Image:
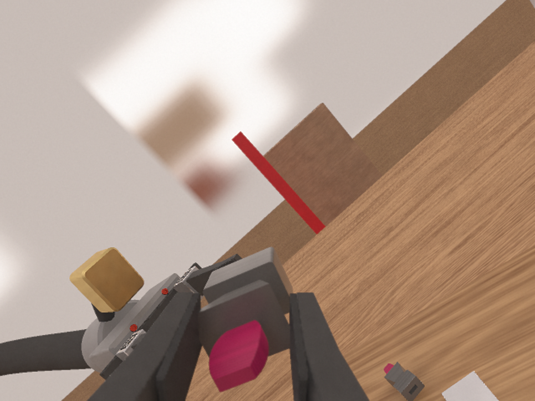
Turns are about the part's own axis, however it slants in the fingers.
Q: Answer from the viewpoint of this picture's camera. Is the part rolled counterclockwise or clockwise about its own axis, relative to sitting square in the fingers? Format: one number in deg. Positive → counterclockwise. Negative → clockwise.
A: 24
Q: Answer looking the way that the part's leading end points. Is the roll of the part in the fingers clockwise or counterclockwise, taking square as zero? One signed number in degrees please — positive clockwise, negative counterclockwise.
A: -24
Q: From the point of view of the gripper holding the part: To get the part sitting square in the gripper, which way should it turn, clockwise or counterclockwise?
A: Clockwise
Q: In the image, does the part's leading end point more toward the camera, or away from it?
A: Away
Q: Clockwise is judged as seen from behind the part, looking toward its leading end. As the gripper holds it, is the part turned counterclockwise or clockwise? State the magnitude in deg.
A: Counterclockwise, 24°
